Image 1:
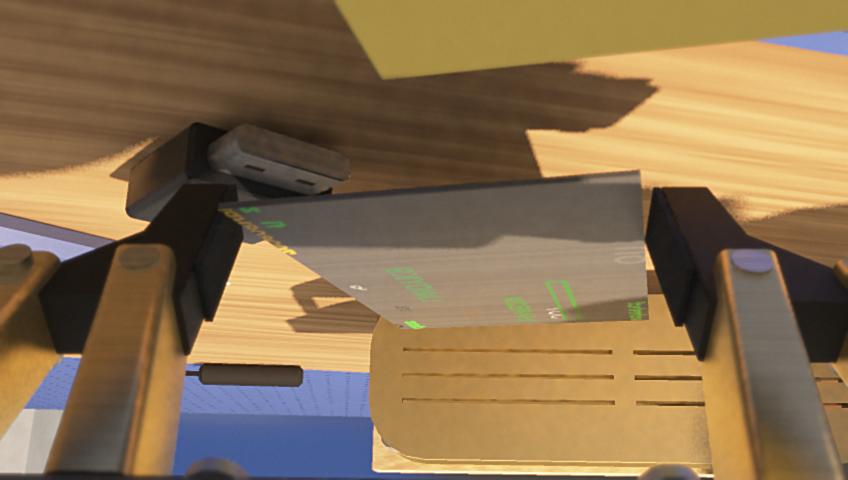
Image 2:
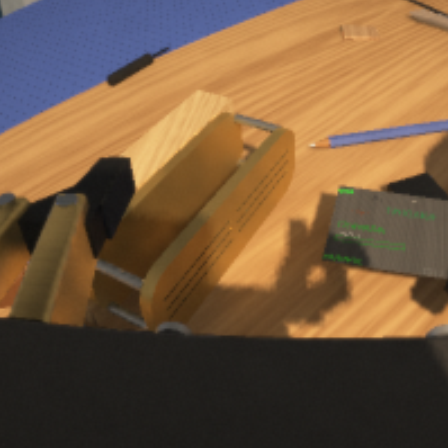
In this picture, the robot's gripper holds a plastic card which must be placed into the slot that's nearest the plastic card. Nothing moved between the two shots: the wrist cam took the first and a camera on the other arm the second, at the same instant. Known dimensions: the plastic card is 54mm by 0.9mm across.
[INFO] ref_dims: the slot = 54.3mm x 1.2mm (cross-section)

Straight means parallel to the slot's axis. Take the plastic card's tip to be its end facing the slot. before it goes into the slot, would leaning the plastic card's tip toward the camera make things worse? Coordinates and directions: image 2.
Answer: yes

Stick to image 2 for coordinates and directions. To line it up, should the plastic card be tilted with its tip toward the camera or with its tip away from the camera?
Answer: Tilt it 9.5° with its tip away from the camera.

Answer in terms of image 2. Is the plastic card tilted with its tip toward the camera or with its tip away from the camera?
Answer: It's tilted 9.5° with its tip toward the camera.

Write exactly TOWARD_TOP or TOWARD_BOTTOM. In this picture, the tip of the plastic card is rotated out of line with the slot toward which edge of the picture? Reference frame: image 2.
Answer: TOWARD_BOTTOM
